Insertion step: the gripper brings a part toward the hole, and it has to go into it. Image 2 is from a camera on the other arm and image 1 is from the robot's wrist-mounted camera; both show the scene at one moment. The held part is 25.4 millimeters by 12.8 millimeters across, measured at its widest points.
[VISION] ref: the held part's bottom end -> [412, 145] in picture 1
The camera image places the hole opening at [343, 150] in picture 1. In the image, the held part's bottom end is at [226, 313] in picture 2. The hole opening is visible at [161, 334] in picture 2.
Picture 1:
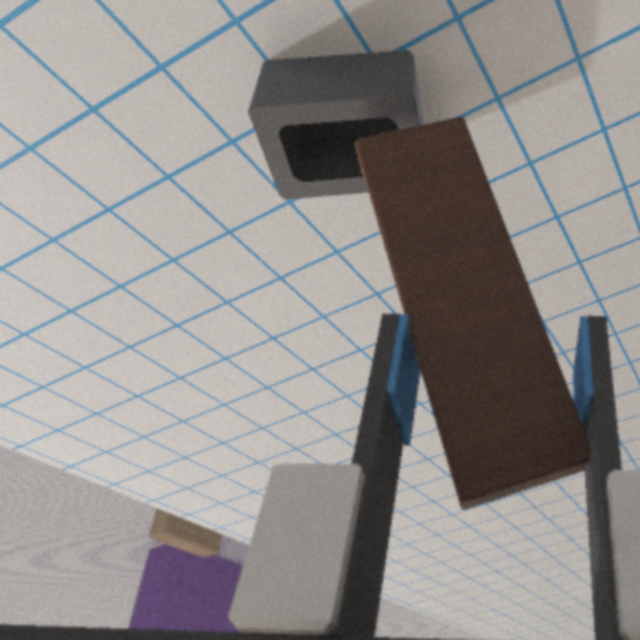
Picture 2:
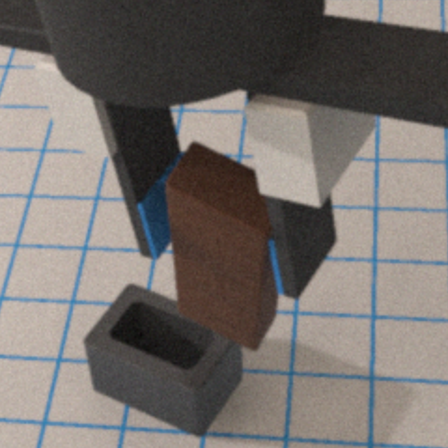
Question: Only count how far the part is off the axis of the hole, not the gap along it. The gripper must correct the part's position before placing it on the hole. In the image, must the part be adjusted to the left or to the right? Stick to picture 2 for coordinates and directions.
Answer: To the left

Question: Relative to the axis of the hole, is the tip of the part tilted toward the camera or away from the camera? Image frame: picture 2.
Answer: away

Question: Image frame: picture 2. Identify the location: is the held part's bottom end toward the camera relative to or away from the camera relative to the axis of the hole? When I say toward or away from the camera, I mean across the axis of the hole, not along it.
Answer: toward

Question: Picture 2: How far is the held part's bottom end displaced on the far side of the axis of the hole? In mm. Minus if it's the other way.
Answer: -4.1

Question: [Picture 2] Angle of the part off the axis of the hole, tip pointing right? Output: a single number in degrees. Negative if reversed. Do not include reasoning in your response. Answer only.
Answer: 0

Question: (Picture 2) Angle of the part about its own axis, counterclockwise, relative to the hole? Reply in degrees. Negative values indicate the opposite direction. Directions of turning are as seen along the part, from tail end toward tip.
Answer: 0
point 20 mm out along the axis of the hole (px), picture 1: [338, 199]
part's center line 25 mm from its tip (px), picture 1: [441, 233]
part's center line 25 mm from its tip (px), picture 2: [227, 281]
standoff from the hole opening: 11.6 mm
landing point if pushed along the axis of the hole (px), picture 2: [228, 339]
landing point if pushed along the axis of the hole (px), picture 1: [411, 119]
